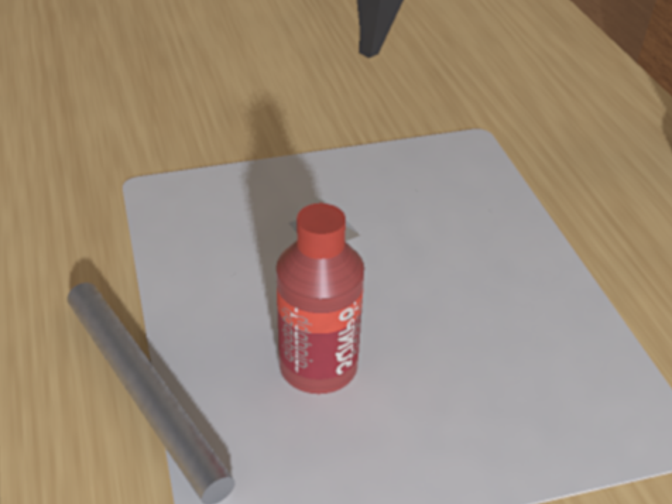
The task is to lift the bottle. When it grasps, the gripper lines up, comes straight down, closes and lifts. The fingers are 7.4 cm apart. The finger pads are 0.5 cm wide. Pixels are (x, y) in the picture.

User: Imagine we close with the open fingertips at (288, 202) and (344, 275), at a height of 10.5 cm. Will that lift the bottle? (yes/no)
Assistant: yes
